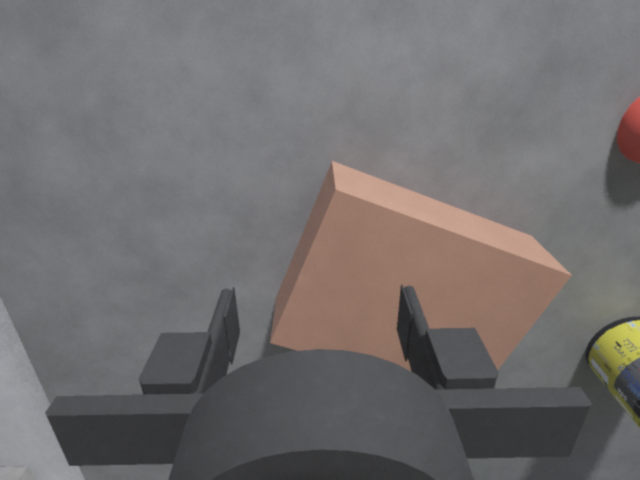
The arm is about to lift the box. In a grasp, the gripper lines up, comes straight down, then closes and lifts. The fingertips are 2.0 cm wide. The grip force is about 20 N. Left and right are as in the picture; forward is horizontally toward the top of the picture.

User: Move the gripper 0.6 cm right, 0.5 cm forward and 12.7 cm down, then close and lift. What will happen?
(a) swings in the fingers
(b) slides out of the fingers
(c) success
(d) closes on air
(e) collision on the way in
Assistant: e
